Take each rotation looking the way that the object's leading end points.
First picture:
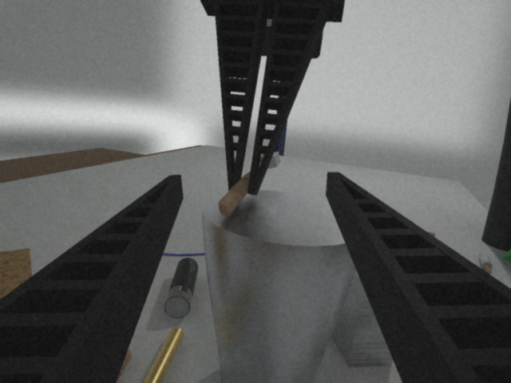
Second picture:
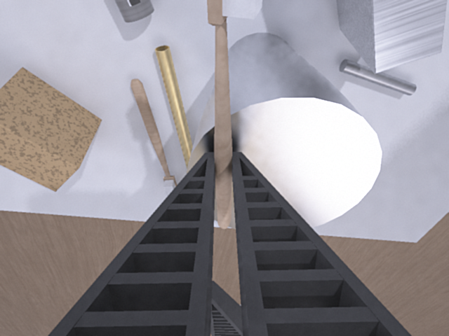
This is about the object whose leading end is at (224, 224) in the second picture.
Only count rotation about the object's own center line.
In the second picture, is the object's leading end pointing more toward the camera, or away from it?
Away

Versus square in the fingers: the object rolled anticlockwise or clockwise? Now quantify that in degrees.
18.5° clockwise

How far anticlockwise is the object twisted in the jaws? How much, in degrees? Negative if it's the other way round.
-18.5
